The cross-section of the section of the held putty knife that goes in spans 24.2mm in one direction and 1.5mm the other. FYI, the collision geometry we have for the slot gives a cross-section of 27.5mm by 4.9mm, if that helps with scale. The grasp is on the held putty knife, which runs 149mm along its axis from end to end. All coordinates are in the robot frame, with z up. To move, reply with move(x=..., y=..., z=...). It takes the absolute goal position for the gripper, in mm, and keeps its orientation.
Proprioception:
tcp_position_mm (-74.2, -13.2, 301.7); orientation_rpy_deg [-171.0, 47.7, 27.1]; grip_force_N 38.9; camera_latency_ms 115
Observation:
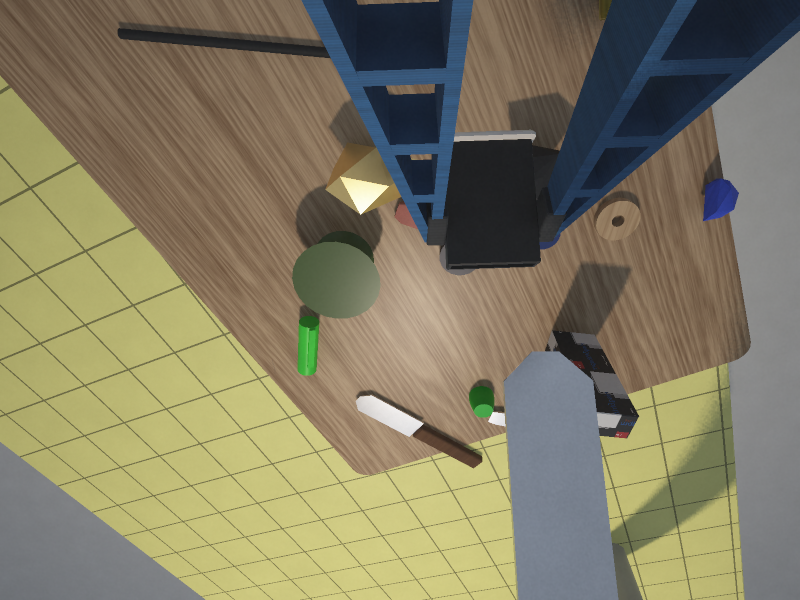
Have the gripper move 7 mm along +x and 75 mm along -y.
move(x=-67.2, y=-88.2, z=301.7)
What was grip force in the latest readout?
38.9 N
